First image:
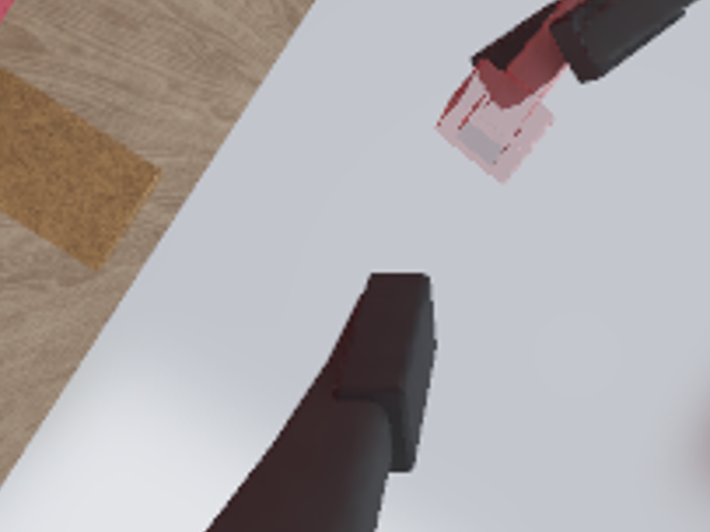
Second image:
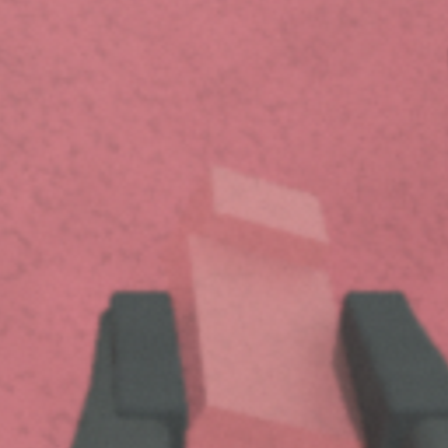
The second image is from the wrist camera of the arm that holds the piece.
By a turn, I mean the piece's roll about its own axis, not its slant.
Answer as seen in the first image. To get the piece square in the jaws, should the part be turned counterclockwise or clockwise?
clockwise
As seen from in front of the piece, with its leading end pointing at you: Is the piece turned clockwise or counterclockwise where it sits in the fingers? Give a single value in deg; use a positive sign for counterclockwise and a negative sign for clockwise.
20
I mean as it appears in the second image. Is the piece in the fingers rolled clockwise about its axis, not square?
yes
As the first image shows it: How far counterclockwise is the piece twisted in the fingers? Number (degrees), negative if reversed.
20
